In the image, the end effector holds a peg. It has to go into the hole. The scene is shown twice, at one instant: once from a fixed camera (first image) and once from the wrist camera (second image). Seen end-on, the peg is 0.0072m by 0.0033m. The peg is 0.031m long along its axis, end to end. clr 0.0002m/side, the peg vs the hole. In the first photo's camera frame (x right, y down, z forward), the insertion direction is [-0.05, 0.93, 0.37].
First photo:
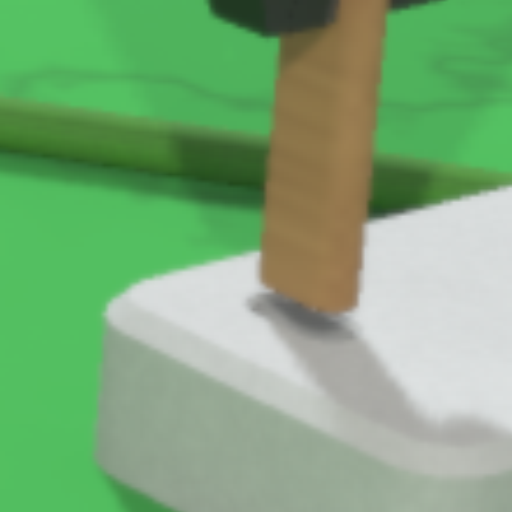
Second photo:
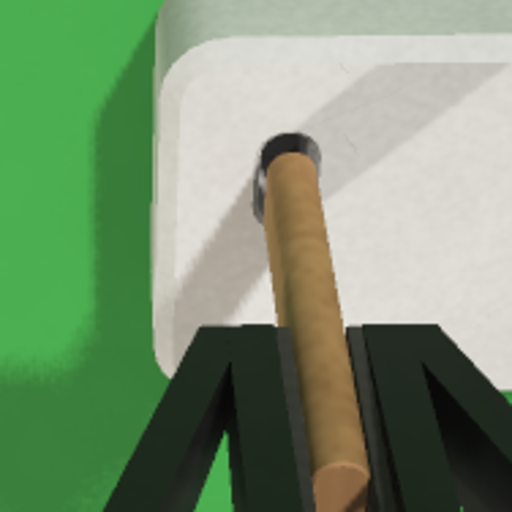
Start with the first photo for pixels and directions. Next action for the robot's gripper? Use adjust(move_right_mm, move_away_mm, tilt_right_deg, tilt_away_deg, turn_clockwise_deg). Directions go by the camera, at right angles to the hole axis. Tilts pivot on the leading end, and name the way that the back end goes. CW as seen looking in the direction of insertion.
adjust(-0.1, 0.0, 0, 0, 0)

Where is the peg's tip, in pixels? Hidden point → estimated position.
(307, 293)

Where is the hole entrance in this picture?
(304, 316)

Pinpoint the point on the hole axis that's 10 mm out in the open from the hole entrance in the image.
(319, 159)

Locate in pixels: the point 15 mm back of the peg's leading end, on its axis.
(330, 54)

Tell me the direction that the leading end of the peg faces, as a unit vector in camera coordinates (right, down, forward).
[-0.05, 0.93, 0.37]

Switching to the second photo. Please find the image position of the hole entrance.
(286, 182)

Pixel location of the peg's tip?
(289, 195)

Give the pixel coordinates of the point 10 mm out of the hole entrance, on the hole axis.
(299, 269)

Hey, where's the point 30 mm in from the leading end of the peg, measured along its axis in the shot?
(336, 500)

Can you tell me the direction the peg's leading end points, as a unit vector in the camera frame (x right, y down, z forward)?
[0.02, -0.64, 0.77]

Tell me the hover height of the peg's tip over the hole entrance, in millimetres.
1.5 mm

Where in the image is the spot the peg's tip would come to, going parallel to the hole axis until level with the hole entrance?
(287, 182)

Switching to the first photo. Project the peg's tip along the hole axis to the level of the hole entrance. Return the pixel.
(305, 316)
